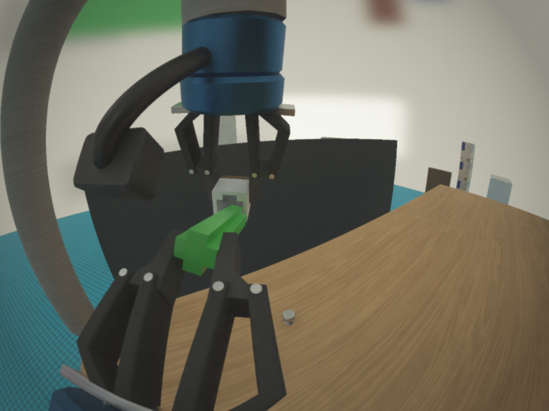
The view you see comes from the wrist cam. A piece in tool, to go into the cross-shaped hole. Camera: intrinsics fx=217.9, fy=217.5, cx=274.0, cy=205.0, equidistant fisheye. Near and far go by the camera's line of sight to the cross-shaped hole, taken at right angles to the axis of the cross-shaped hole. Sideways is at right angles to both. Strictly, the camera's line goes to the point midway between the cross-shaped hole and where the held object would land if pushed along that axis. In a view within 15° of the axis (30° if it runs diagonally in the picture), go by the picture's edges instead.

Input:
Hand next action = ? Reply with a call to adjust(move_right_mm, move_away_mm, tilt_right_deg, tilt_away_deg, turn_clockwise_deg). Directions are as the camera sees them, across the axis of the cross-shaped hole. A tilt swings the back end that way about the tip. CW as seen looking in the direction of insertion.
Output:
adjust(-7.3, -5.8, 9, 23, -10)
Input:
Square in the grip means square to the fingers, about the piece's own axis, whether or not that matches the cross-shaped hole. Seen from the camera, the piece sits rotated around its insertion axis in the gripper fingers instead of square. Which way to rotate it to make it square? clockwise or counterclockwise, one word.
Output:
counterclockwise
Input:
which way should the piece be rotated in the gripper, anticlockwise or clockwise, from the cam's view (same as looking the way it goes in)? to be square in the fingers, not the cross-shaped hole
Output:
anticlockwise
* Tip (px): (234, 217)
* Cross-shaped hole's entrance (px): (229, 206)
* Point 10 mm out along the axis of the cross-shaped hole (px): (227, 212)
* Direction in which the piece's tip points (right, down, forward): [0.02, -0.12, 0.99]
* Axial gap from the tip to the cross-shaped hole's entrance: 5.1 mm
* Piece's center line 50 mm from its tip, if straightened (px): (223, 256)
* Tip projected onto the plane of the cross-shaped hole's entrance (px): (235, 214)
